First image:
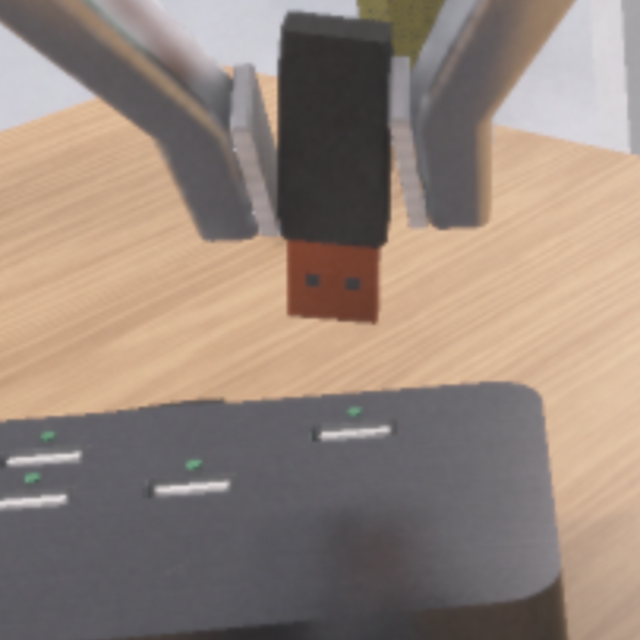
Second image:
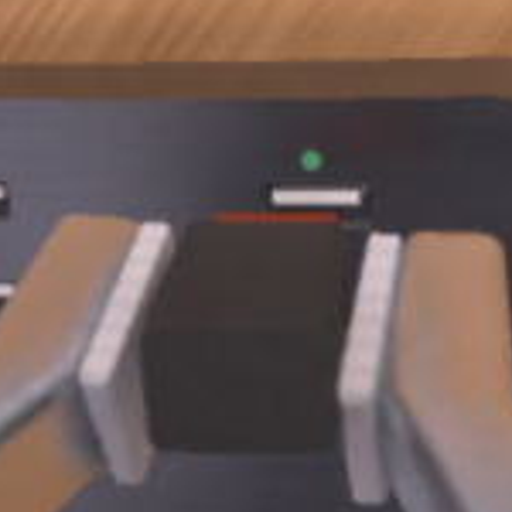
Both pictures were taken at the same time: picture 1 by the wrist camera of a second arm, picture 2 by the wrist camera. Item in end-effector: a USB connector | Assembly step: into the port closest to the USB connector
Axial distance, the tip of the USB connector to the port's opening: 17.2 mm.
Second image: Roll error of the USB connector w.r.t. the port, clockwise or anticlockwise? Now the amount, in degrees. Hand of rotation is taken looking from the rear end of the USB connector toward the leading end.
2° clockwise
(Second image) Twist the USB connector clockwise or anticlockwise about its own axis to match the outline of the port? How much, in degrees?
2° anticlockwise
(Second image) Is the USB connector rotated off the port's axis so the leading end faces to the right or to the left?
Left
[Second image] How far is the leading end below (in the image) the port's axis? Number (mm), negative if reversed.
-2
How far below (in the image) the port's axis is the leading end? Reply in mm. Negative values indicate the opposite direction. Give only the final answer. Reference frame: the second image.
-2
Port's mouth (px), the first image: x=353, y=430
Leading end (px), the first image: x=333, y=314
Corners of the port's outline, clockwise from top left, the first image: x=310, y=425, x=398, y=418, x=397, y=434, x=308, y=442
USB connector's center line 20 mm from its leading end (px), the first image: x=335, y=173
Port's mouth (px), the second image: x=315, y=206
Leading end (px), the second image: x=275, y=236
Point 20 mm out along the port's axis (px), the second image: x=272, y=260
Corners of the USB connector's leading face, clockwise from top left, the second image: x=213, y=213, x=337, y=213, x=338, y=258, x=215, y=257
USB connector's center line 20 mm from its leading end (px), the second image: x=259, y=302
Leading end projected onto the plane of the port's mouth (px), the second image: x=311, y=192
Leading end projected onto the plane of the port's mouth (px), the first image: x=352, y=425
